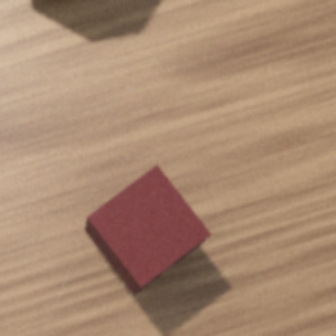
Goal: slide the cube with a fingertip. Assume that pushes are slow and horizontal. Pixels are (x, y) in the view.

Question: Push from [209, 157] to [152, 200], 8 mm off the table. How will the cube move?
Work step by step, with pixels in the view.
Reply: In the view, it goes mostly left.
The center of mass is at [145, 232].
The push's line passes above the center of mass.
Pushing left, above the center of mass, turns it counterclockwise.
Answer: It slides, and turns counterclockwise by about 5° (seen from above).
